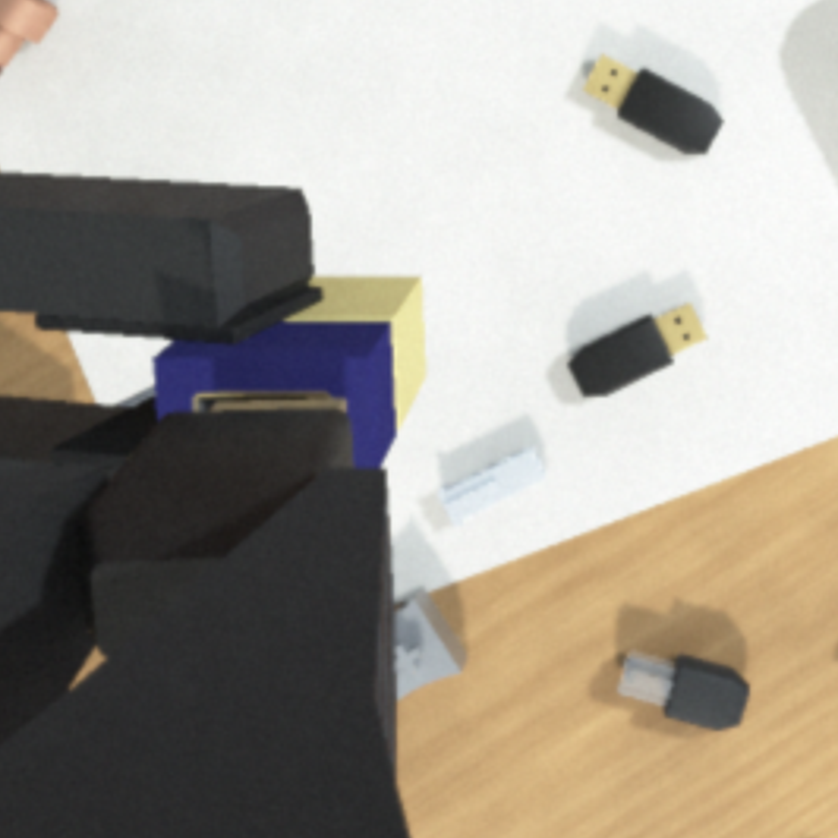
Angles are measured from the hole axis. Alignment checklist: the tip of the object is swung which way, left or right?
left

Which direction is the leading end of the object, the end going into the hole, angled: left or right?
left

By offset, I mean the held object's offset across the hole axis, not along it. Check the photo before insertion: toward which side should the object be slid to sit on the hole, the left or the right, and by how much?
The left, 2.0 mm
